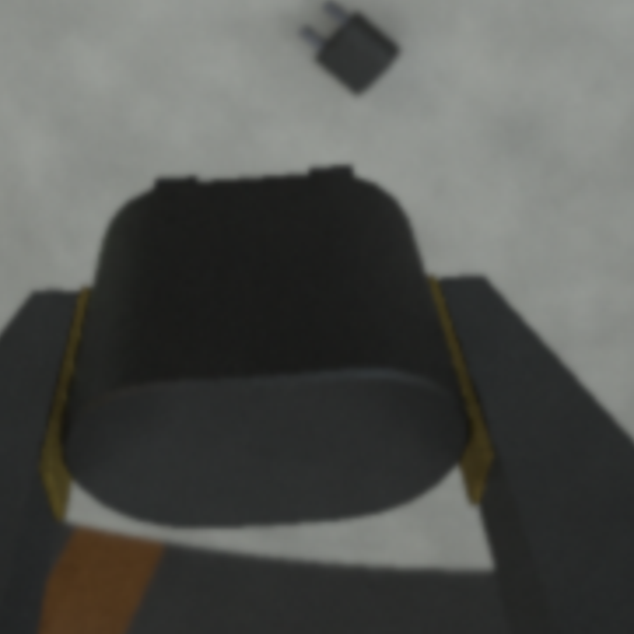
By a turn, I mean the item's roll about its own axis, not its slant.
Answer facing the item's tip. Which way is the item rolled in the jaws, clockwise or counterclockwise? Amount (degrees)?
Clockwise, 3 degrees
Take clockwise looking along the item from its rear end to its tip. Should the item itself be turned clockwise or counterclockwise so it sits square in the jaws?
Clockwise
